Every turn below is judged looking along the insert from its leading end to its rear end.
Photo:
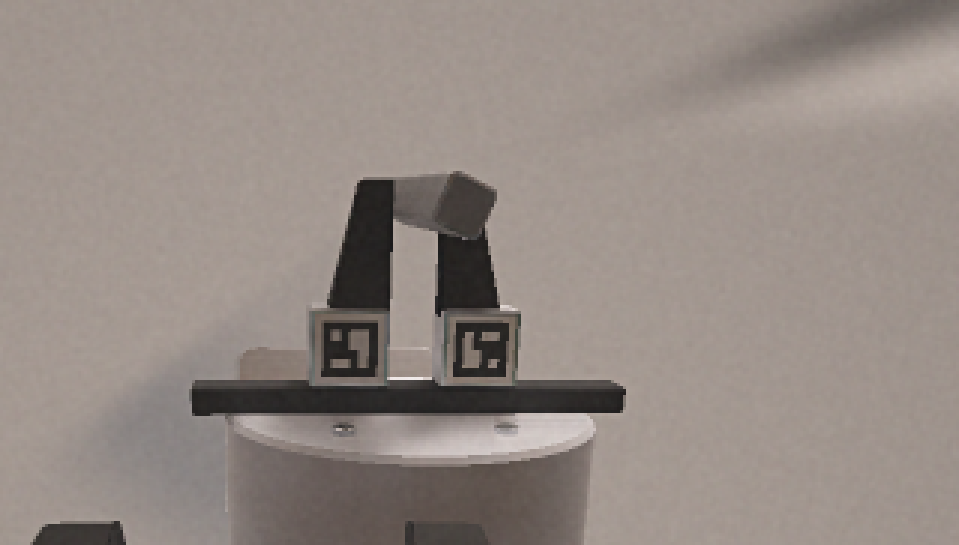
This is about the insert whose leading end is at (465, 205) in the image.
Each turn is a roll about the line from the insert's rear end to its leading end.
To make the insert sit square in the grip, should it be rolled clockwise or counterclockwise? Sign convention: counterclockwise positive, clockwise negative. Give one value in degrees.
23
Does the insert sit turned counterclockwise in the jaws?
No
